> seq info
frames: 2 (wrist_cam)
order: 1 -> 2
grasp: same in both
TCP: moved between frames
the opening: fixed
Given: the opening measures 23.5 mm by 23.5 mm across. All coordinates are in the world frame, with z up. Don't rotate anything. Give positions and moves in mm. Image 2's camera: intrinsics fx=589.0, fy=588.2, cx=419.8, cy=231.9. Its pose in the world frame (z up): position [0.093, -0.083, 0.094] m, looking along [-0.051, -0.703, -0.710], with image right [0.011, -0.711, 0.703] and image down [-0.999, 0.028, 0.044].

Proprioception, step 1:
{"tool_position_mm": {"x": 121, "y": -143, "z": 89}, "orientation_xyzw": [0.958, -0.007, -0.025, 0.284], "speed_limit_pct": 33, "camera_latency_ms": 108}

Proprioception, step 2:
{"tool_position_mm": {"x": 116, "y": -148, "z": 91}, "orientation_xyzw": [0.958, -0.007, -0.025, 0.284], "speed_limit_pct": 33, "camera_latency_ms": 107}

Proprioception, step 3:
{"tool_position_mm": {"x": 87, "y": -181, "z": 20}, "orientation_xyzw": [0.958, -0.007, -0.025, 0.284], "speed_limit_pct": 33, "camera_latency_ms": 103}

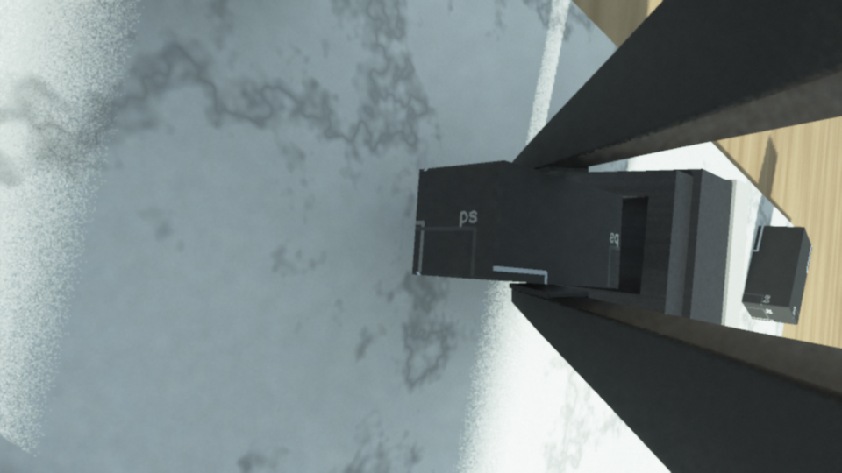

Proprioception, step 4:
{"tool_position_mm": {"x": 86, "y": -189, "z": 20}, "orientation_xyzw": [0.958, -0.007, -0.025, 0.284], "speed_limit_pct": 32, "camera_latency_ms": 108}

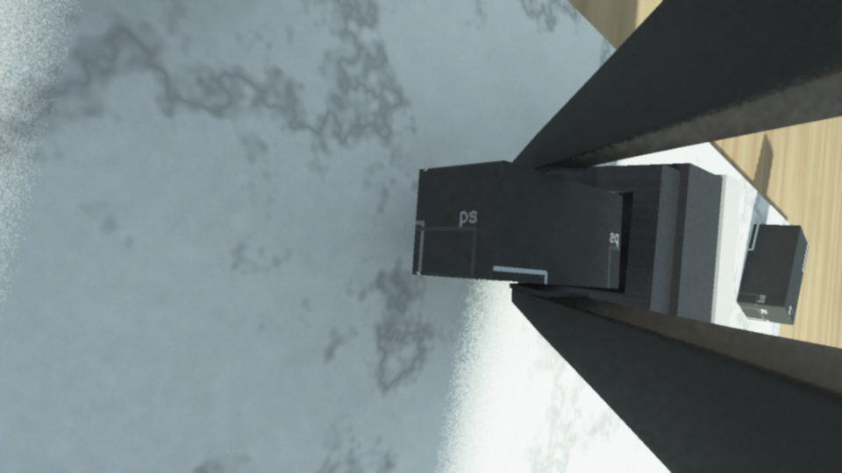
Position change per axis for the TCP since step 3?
{"x": -1, "y": -8, "z": 0}
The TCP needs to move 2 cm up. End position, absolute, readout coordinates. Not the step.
{"x": 86, "y": -189, "z": 40}
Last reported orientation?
[0.958, -0.007, -0.025, 0.284]
